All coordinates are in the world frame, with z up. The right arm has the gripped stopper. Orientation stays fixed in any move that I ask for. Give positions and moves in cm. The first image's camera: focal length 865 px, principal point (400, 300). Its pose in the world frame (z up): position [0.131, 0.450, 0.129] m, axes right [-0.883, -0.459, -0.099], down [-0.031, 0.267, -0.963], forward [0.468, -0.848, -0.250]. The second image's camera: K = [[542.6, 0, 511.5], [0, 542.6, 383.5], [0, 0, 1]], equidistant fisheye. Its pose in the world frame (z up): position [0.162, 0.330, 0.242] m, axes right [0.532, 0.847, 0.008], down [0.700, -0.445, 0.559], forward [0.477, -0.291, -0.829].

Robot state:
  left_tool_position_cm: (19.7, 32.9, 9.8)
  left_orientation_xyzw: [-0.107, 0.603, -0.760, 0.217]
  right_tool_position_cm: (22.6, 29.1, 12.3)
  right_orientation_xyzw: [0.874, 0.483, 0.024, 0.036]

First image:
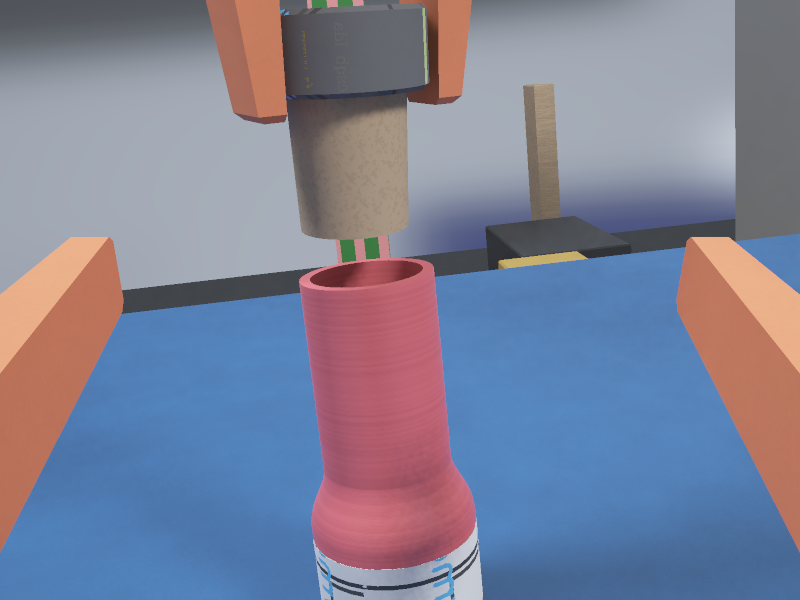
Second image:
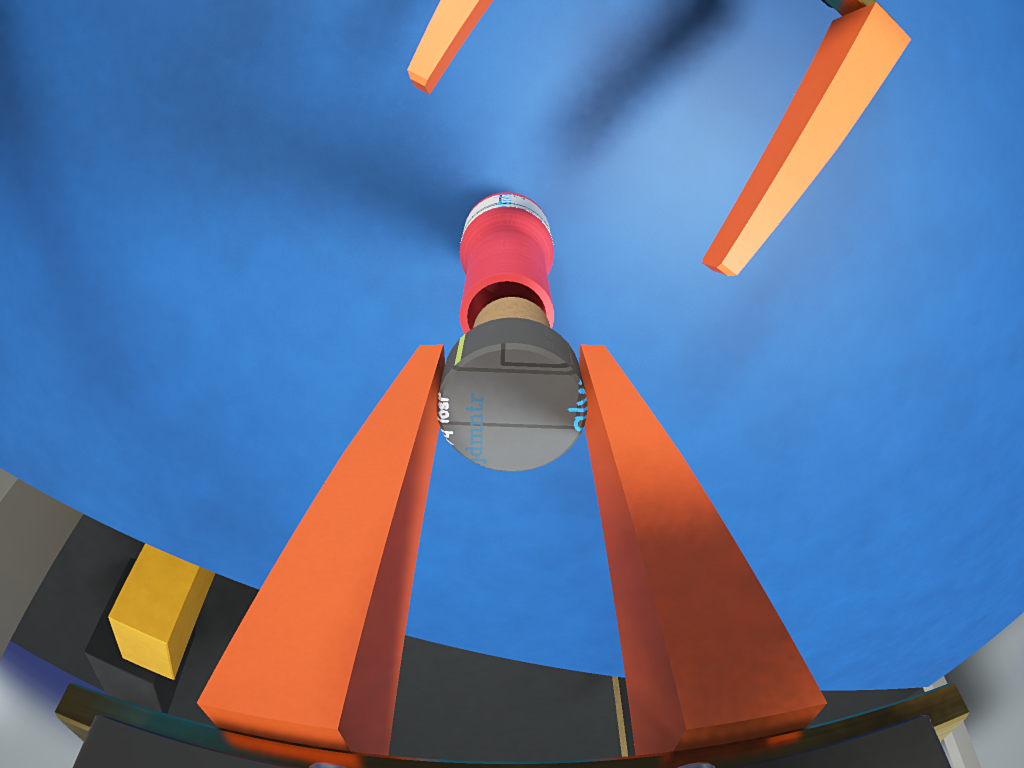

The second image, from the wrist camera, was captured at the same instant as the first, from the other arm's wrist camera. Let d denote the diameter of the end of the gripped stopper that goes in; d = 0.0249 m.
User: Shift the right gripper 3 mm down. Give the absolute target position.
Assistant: (22.6, 29.1, 12.0)
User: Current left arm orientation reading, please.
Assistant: [-0.107, 0.603, -0.760, 0.217]
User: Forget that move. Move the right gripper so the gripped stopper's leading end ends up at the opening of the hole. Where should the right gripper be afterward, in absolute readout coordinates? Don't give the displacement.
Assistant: (22.5, 29.0, 11.2)
